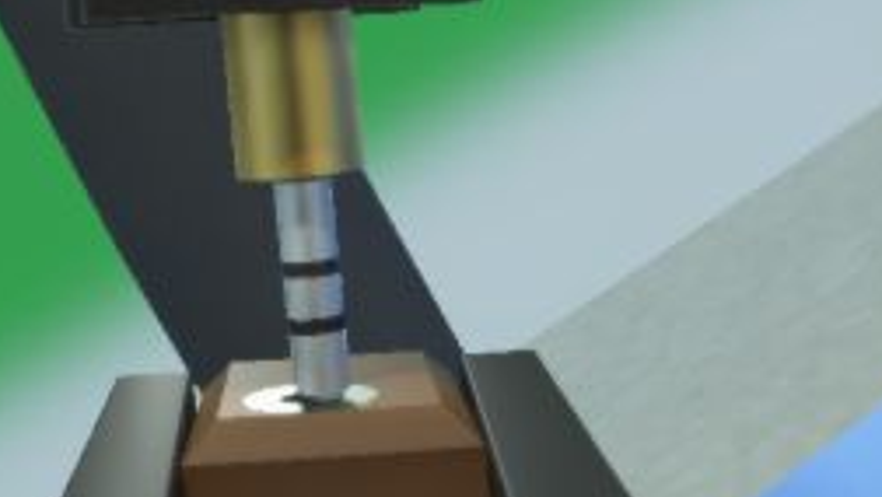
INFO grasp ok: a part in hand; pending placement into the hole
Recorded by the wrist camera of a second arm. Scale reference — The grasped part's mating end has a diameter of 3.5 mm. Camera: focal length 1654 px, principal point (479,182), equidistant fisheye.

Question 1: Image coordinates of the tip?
(324,396)
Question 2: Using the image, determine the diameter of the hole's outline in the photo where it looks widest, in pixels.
66 px
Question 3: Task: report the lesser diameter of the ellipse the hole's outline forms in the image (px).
13 px
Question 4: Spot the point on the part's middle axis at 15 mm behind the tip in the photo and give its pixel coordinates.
(299,155)
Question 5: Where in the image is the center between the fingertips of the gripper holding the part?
(260,15)
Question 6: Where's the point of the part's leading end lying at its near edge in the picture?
(324,400)
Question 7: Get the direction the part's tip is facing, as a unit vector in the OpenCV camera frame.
[0.09, 0.99, 0.09]
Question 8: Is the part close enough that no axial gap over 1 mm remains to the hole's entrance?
Yes
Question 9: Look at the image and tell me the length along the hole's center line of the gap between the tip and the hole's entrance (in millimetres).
0.2 mm
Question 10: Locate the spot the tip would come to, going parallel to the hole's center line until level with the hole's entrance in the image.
(324,399)
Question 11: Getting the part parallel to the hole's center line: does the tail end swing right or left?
Right
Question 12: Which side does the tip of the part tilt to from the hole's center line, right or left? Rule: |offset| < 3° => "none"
none
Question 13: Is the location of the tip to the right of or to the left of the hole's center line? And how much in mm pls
Right, 0.8 mm
